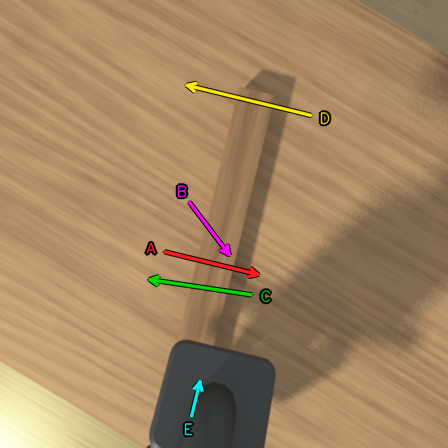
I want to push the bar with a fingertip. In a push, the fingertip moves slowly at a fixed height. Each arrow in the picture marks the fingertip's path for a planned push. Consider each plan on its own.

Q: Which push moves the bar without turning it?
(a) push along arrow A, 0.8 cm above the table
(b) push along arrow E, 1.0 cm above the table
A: (b)

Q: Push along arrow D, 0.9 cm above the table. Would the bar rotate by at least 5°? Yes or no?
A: Yes
